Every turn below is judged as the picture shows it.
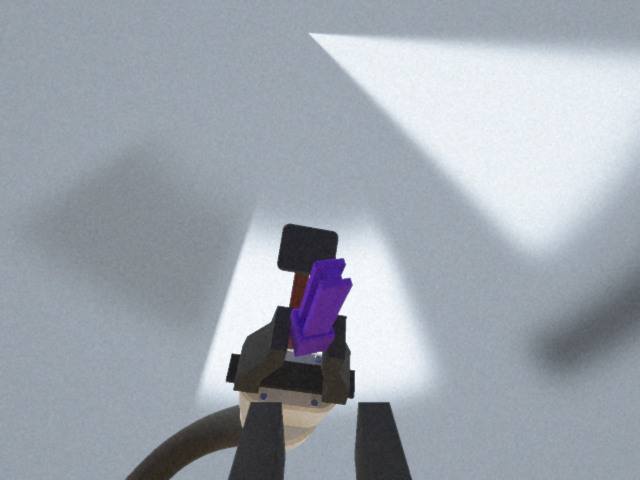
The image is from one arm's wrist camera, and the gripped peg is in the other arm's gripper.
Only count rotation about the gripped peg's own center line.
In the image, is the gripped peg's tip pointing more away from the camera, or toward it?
toward

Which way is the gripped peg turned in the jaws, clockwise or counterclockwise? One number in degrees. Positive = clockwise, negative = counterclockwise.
-19.4

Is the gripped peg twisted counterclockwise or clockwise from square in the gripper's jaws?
counterclockwise
